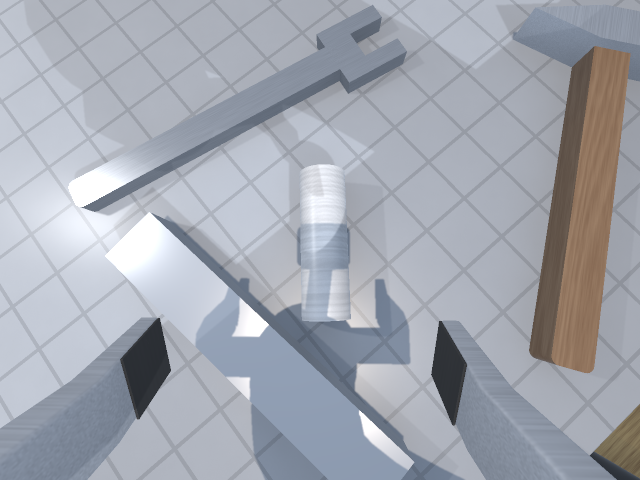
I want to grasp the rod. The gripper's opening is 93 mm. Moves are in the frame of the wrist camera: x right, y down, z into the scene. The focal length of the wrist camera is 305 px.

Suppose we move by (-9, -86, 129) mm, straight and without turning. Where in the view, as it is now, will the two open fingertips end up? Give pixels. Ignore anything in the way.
(238, 175) and (358, 175)

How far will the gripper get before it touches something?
All the way

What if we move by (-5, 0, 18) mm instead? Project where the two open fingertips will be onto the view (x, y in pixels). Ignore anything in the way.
(177, 329) and (405, 332)

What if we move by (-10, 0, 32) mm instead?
(180, 320) and (385, 322)

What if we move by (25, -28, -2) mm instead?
(237, 265) and (513, 267)

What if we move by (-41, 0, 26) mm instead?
(102, 324) and (316, 326)

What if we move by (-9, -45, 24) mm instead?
(173, 219) and (391, 220)

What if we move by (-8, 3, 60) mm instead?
(207, 312) and (378, 313)
